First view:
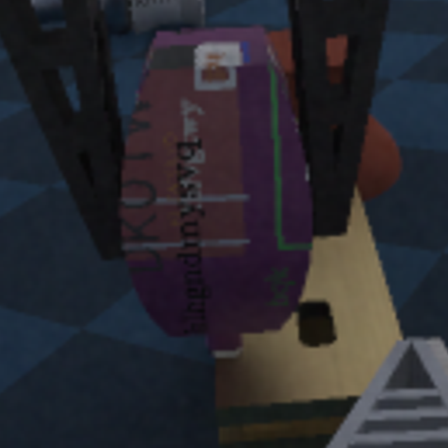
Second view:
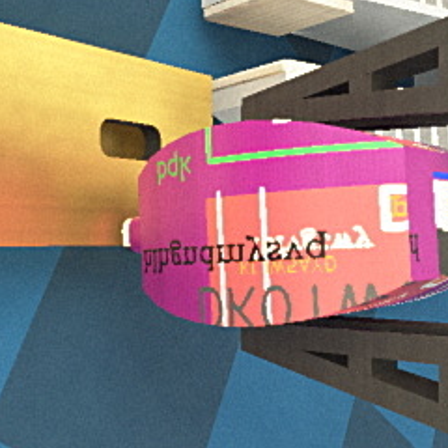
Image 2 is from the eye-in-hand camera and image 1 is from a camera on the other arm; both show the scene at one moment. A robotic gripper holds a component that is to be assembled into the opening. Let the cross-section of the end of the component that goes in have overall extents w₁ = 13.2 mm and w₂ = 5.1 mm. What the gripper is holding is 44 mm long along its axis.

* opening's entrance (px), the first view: [315, 322]
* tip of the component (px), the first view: [225, 334]
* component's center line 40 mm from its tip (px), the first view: [211, 78]
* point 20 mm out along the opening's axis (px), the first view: [307, 204]
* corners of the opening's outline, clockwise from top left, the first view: [294, 302], [329, 298], [337, 344], [300, 348]
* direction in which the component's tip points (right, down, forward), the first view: [0.04, 0.93, 0.37]
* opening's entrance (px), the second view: [131, 140]
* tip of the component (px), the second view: [151, 235]
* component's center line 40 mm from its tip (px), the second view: [405, 216]
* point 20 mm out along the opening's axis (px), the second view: [246, 130]
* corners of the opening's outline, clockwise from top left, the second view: [99, 116], [161, 126], [161, 162], [99, 155]
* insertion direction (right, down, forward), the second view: [-0.81, 0.01, 0.59]
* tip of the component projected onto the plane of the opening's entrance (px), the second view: [145, 235]
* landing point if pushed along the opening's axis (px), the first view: [225, 341]

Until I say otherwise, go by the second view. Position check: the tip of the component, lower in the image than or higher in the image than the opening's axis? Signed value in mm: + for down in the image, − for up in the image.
14.0

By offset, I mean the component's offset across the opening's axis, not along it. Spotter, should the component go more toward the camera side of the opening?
Yes

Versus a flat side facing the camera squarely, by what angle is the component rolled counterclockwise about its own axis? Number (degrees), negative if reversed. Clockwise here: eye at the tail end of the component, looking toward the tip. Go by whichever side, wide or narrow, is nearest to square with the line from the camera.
-2

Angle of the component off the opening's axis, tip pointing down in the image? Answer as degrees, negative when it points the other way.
3
